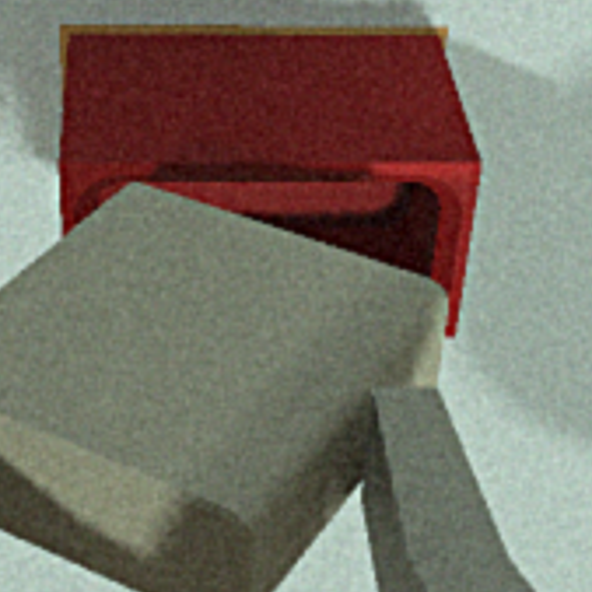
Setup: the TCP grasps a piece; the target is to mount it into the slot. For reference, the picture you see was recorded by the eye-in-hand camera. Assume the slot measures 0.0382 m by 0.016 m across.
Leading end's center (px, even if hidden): [278, 285]
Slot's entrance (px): [265, 254]
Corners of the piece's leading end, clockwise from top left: [129, 180], [448, 286], [432, 393], [130, 284]
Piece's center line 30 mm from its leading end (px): [110, 453]
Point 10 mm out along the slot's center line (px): [271, 306]
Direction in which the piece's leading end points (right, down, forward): [0.53, -0.56, 0.64]
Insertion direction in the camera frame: [-0.02, -0.65, 0.76]
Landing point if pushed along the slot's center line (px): [266, 194]
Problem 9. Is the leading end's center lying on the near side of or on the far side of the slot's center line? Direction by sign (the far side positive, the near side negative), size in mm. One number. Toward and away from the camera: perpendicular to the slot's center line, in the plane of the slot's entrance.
-8
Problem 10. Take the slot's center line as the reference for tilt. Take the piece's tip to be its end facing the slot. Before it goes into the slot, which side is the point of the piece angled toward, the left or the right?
It's angled toward the right.
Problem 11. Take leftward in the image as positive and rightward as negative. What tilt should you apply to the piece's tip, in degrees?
33°
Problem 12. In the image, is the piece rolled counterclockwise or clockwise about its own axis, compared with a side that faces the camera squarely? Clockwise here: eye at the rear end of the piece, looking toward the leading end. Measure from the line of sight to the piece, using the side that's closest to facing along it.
Counterclockwise
